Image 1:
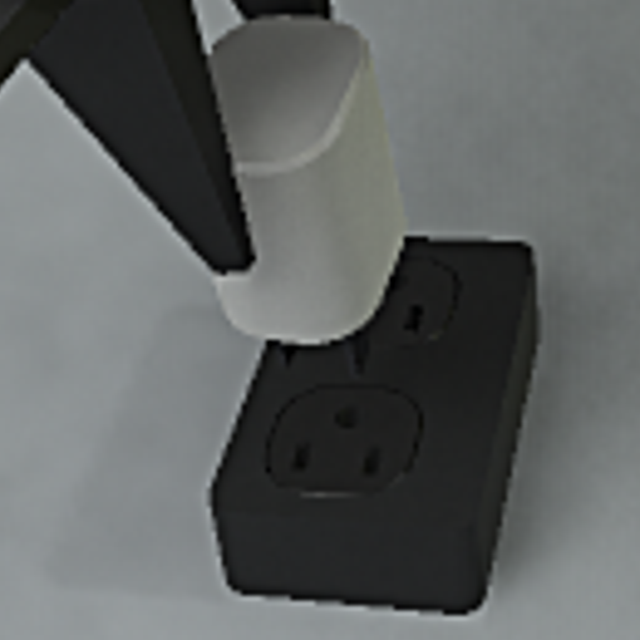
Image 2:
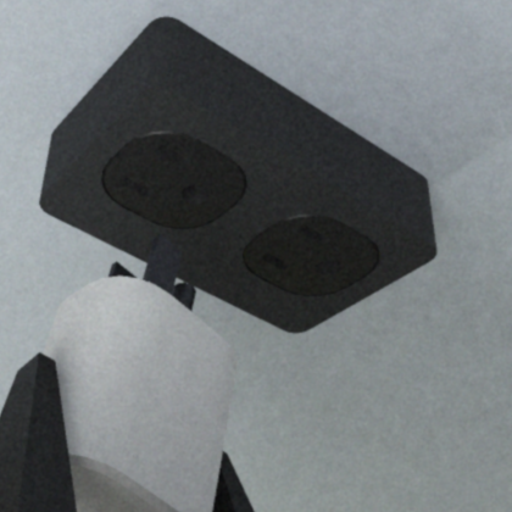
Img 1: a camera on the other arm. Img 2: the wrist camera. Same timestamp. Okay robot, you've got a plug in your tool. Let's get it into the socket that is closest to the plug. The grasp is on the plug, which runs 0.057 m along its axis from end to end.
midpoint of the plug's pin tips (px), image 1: [334, 337]
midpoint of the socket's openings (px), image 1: [343, 438]
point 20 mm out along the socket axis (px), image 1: [331, 352]
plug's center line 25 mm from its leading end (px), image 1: [308, 236]
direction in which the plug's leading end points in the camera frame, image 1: [0.19, 0.69, 0.70]
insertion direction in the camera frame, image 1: [0.12, 0.80, 0.58]
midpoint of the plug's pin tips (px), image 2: [164, 272]
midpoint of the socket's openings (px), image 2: [173, 183]
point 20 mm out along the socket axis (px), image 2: [167, 256]
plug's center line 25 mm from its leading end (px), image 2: [139, 367]
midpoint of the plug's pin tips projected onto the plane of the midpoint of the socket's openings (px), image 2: [171, 185]
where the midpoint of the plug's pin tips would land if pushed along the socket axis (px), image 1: [348, 438]
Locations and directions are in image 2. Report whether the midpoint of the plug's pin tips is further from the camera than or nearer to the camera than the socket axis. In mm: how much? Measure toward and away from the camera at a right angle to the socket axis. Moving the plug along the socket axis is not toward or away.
further, 0.8 mm
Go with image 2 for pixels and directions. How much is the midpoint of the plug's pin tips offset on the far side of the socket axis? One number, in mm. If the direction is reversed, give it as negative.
+0.8
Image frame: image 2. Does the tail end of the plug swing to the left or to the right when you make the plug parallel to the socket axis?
right
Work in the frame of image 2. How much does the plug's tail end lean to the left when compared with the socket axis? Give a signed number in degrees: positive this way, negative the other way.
+7
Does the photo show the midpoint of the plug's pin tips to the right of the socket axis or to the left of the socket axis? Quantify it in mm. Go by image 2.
left, 0.4 mm
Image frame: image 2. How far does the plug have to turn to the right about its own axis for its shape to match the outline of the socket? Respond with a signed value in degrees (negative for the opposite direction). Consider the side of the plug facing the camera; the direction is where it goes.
-7
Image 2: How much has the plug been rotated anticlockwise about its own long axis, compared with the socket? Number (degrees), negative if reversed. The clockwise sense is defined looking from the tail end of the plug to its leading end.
-7
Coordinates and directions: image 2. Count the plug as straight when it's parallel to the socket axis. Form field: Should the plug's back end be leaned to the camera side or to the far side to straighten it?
The back end should be leaned 7° to the far side.
